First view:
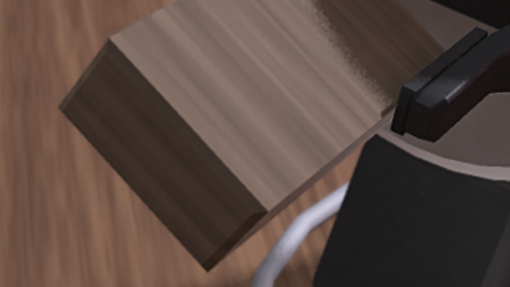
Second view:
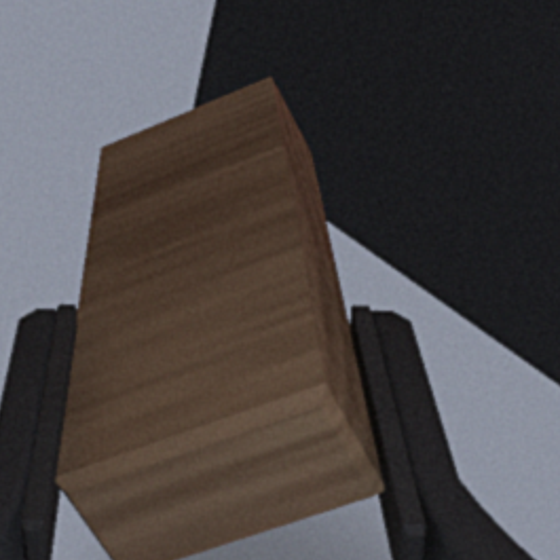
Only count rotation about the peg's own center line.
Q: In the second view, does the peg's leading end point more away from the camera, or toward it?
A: away
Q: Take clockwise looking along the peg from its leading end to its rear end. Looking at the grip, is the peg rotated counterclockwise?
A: no
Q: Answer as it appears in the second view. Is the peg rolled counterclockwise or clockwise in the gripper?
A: counterclockwise
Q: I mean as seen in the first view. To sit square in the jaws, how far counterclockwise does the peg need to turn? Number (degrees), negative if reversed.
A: 25
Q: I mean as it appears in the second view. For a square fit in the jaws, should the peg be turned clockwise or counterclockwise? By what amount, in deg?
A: clockwise, 25°
